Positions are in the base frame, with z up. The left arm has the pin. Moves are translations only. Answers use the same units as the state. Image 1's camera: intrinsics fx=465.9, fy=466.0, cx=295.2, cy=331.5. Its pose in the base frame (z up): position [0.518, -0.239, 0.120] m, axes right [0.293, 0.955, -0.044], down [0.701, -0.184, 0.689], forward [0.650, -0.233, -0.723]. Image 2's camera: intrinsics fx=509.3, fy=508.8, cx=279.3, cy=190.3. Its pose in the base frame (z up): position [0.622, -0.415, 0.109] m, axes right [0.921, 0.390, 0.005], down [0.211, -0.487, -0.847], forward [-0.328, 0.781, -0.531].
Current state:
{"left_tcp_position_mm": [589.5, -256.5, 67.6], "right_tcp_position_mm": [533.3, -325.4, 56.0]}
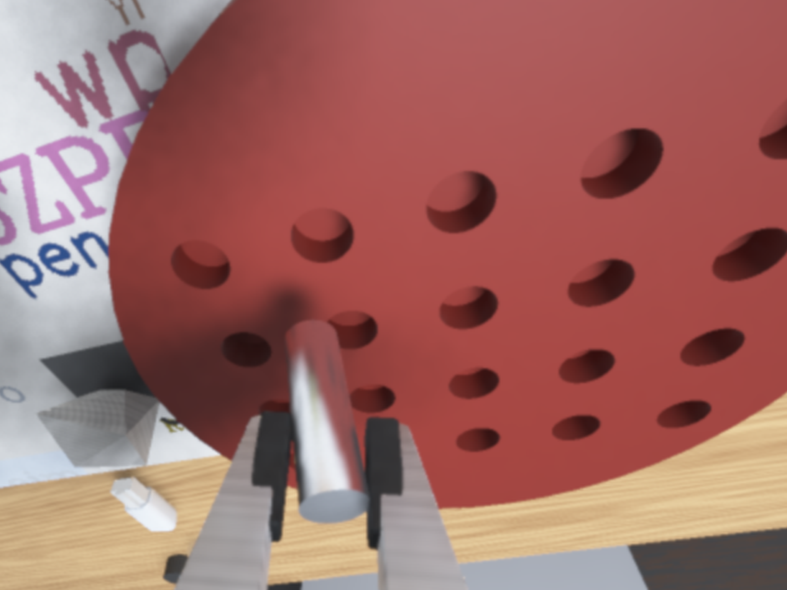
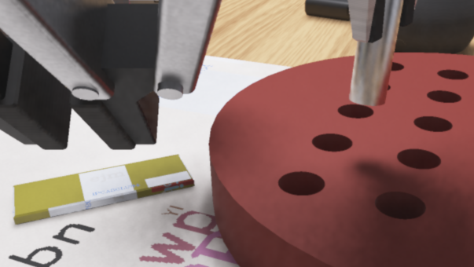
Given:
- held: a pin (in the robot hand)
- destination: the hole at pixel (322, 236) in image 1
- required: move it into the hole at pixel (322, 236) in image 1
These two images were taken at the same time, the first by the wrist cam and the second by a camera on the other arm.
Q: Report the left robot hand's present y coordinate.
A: -256.5
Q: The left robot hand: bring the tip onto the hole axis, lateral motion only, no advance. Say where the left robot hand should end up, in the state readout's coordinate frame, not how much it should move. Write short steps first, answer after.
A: Now at [589.5, -256.5, 67.6]
Move by [-12.5, 5.9, 0.0]
x: 589.5 - 12.5 = 577.0
y: -256.5 + 5.9 = -250.6
z: 67.6 + 0.0 = 67.6
=> [577.0, -250.6, 67.6]
